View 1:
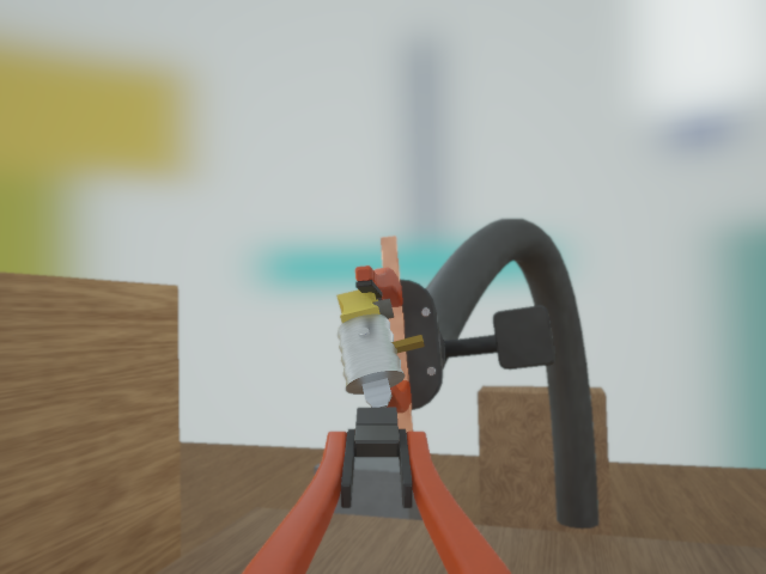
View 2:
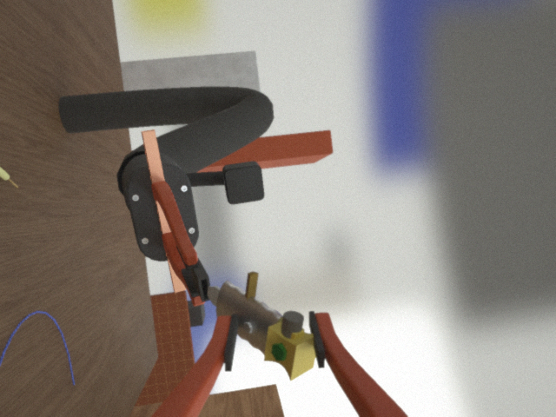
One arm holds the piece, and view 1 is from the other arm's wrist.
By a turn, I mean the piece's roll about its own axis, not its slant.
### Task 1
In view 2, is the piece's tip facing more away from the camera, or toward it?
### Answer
Away
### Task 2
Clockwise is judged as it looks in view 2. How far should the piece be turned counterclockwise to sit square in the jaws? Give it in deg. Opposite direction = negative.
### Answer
12.9
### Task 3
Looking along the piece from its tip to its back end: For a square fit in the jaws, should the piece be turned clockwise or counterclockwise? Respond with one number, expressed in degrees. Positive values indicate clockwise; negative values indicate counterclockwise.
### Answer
12.9
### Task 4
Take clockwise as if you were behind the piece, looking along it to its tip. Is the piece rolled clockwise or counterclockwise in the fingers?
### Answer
Clockwise
